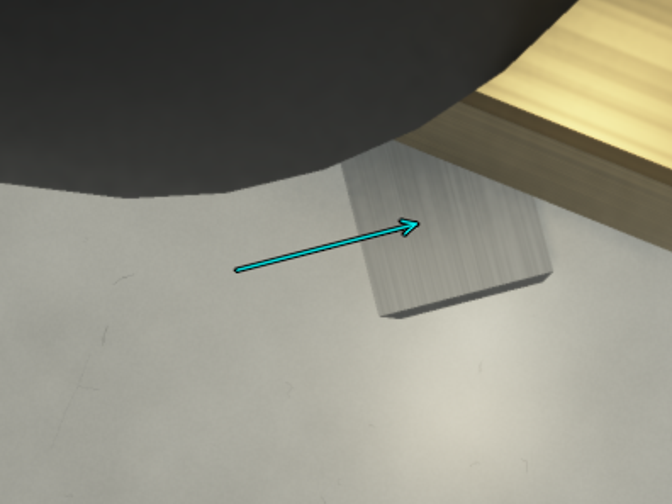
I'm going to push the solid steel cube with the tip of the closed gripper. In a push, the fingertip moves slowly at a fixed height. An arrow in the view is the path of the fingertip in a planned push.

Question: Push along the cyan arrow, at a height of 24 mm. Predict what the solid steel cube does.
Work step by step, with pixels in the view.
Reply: The push goes from (236, 270) to (416, 224).
In the view, it goes mostly right.
The center of mass is at (449, 219).
The push's line passes through the center of mass.
Pushing right, through the center of mass, slides it with almost no turn.
Answer: It slides along with almost no turn.
